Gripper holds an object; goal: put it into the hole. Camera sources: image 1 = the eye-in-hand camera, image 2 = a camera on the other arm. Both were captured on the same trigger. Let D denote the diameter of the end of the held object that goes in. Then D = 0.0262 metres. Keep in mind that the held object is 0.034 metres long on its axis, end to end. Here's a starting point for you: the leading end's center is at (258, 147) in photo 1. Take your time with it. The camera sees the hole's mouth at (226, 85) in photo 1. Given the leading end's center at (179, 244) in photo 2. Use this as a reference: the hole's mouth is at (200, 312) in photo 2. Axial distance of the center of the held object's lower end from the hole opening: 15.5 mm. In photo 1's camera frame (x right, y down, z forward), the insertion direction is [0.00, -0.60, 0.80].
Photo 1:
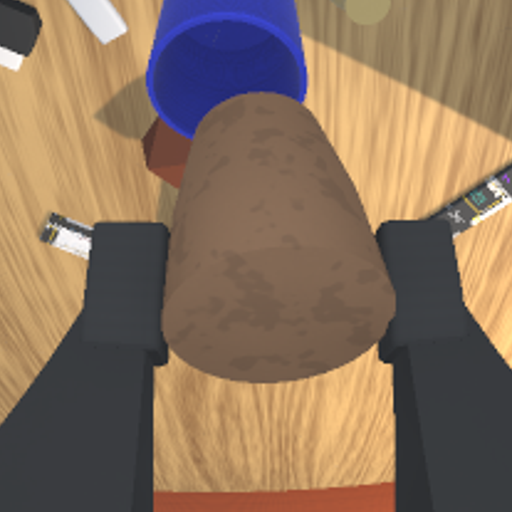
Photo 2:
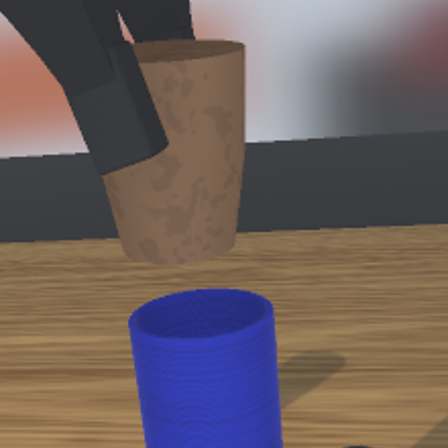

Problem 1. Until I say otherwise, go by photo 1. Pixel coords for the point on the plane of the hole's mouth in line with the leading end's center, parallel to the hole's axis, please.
(255, 92)
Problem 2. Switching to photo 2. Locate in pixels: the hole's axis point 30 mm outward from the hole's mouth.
(185, 160)
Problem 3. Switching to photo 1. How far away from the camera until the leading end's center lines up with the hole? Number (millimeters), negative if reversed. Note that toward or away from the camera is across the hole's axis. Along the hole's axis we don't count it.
-1.4
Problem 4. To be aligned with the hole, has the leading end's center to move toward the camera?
Yes
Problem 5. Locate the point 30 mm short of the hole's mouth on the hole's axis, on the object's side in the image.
(223, 207)
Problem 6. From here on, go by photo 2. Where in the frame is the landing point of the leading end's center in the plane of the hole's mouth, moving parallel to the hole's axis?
(187, 321)
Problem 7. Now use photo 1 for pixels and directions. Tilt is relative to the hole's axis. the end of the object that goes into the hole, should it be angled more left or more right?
right
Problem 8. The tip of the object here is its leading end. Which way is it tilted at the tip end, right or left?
left
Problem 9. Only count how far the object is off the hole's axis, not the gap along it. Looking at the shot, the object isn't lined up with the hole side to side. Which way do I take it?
Left
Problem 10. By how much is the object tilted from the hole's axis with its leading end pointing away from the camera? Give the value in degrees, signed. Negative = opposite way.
3
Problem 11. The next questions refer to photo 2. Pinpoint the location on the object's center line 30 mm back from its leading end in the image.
(165, 77)
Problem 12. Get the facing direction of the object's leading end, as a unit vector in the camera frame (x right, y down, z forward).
[0.05, 0.88, 0.46]
